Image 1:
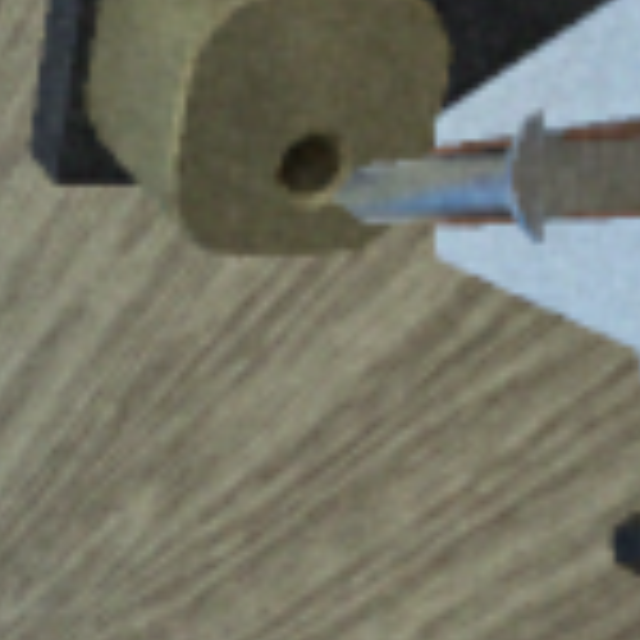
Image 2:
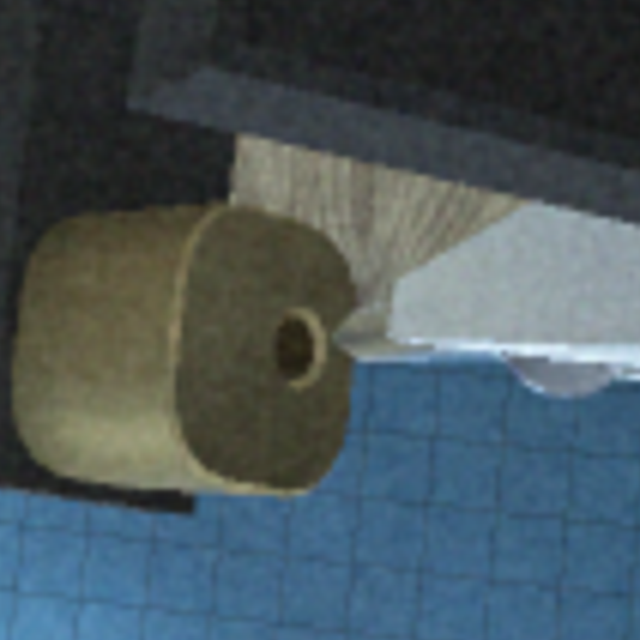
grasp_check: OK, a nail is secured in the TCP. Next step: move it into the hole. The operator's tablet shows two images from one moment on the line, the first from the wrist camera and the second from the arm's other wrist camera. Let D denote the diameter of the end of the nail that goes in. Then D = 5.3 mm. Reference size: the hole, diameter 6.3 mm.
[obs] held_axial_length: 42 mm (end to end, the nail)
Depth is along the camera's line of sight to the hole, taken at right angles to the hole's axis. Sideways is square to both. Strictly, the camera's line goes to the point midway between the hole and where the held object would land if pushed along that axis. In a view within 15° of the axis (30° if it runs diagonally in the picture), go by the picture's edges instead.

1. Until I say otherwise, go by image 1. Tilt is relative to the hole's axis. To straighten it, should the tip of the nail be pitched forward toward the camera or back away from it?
The tip should be pitched forward toward the camera.
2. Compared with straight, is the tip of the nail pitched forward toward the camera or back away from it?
The tip is pitched back away from the camera.
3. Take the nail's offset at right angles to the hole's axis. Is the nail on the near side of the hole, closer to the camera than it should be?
No
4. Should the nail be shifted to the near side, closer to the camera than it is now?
Yes
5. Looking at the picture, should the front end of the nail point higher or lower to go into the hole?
higher
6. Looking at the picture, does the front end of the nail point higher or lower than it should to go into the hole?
lower
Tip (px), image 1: (336, 197)
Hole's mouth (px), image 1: (314, 169)
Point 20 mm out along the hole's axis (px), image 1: (415, 263)
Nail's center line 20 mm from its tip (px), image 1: (438, 189)
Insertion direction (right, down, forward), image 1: [-0.32, -0.44, 0.84]
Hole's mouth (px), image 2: (300, 348)
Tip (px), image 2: (334, 337)
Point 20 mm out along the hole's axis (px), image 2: (471, 345)
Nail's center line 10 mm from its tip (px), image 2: (379, 334)
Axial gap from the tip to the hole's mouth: 2.7 mm
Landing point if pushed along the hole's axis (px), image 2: (312, 338)
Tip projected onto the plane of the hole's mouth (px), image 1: (323, 185)
